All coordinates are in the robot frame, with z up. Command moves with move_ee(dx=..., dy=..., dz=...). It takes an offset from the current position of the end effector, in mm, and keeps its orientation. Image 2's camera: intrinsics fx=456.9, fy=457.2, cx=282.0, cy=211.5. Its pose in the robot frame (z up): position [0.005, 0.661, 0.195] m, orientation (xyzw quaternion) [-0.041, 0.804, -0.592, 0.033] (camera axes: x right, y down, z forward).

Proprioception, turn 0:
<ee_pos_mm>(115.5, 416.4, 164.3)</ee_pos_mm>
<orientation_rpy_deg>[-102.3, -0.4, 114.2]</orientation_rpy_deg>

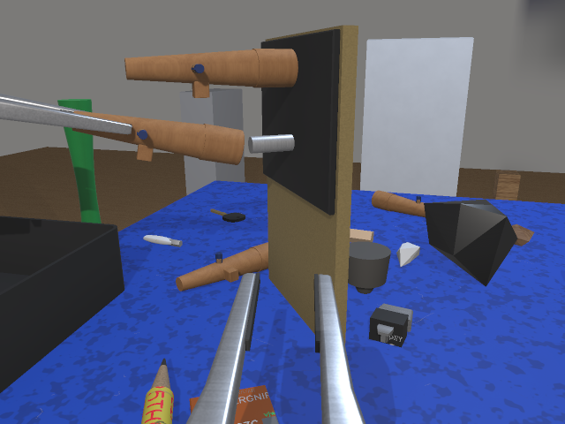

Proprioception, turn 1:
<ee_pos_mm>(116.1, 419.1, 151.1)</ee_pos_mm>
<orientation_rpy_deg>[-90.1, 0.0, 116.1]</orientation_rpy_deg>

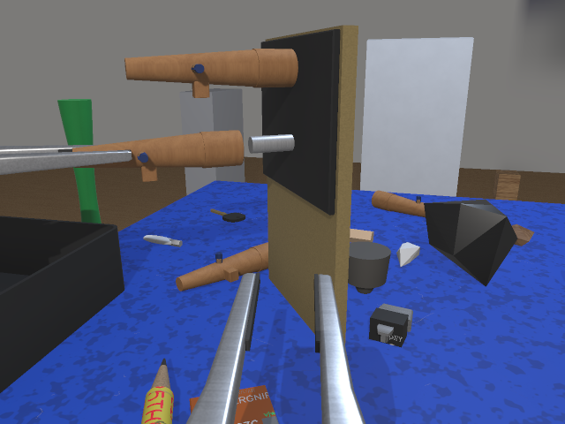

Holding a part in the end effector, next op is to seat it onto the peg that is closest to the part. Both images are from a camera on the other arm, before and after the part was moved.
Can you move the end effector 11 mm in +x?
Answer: move_ee(dx=11.0, dy=0.0, dz=0.0)
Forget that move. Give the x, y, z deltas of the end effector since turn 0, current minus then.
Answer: (0.6, 2.7, -13.2)
